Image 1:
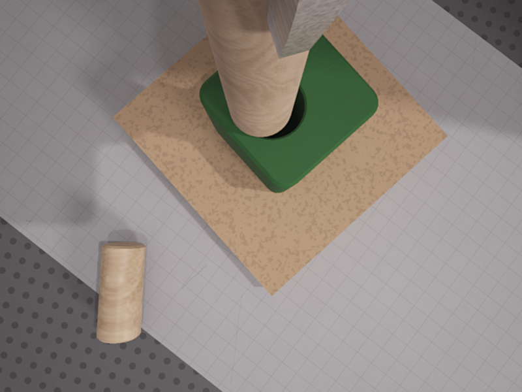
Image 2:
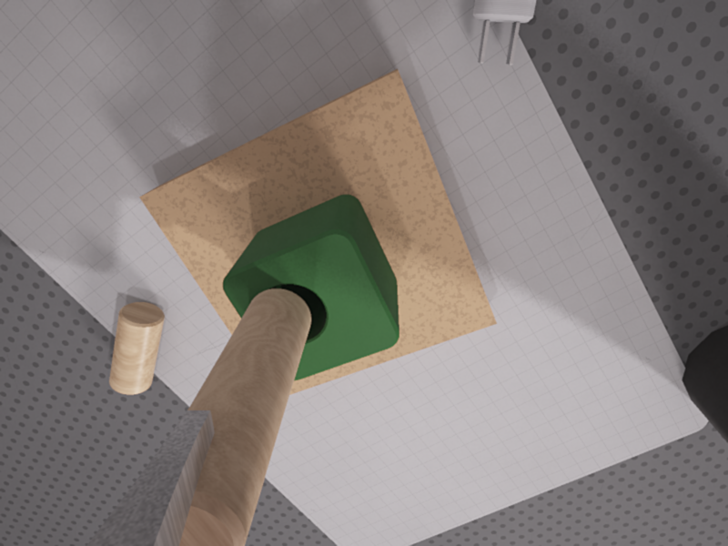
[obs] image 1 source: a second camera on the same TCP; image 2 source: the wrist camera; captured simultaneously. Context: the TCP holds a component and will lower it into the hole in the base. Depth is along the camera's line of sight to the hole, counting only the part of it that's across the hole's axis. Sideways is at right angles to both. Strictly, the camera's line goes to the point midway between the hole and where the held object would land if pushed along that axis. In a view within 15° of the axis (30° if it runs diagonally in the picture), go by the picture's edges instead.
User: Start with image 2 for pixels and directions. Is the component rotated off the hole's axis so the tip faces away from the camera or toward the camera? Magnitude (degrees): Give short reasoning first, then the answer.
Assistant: Tip at [280, 315]
50 mm back along its center line: [247, 391]
If it were straight, that would be at [247, 396]
The difference has a component of 4.1 px toward the camera
At about 2.44 px/mm, that's 4.1 / 2.44 = 1.7 mm
Its rear end leans asin(1.7 / 50) = 2° that way, so its tip points away from the camera
=> Away, 2°
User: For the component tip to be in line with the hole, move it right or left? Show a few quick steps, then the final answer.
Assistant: Tip at [280, 315], hole at [292, 315]
Gap along the axis ≈ 0.5 mm
Pushed straight in, it lands at [280, 314]
Its miss has a component of 11.4 px left
Scale that way ≈ 2.43 px/mm
Offset = 11.4 / 2.43 = 4.7 mm
=> Right
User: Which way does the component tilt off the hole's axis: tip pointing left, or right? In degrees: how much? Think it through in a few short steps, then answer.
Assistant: Tip at [280, 315]
50 mm back along its center line: [247, 391]
If it were straight, that would be at [247, 396]
The difference has a component of 1.9 px left
At about 3.2 px/mm, that's 1.9 / 3.2 = 0.6 mm
Its rear end leans asin(0.6 / 50) = 1° that way, so its tip points right
=> Right, 1°
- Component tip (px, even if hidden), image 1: [260, 107]
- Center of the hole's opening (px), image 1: [271, 105]
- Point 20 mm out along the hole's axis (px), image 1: [274, 87]
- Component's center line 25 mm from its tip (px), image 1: [260, 83]
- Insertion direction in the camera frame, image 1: [-0.01, 0.04, 1.00]
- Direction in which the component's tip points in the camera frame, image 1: [0.00, 0.07, 1.00]
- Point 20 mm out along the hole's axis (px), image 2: [282, 342]
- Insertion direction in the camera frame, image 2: [0.04, -0.43, 0.90]
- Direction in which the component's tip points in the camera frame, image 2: [0.04, -0.40, 0.92]
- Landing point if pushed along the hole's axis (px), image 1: [260, 108]
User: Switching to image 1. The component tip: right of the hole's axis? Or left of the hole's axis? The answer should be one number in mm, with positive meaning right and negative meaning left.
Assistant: -4.7
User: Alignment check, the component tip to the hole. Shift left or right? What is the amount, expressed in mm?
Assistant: Right, 4.7 mm
